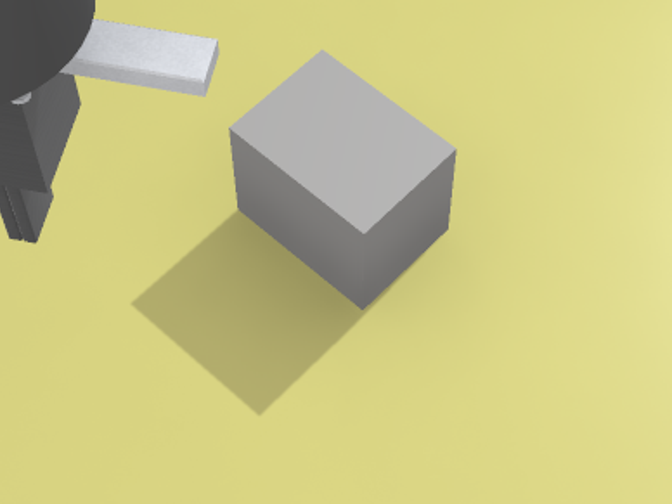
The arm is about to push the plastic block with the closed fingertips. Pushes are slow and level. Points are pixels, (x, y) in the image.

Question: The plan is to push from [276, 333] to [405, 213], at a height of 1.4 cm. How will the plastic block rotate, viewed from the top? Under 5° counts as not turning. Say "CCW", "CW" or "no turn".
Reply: CCW
